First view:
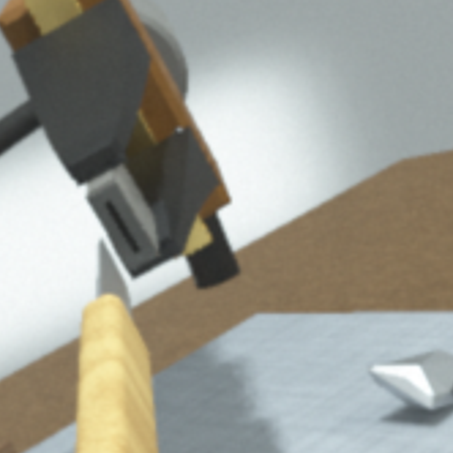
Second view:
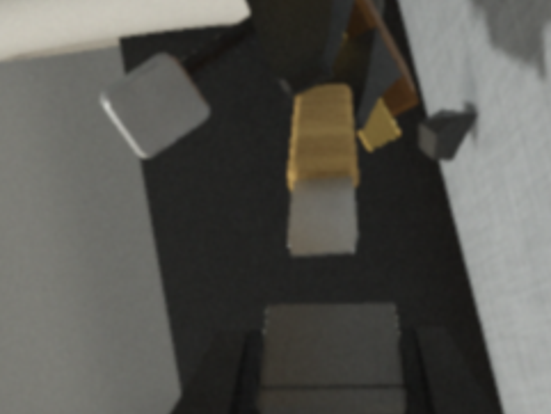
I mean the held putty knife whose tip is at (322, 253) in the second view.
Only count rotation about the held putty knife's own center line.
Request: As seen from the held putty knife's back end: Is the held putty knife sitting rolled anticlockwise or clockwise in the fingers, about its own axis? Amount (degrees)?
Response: Anticlockwise, 25 degrees
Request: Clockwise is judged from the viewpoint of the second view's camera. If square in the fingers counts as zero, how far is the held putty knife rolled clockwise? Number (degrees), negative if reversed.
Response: 25
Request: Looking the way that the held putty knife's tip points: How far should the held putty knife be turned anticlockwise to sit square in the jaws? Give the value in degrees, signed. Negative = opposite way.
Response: -25
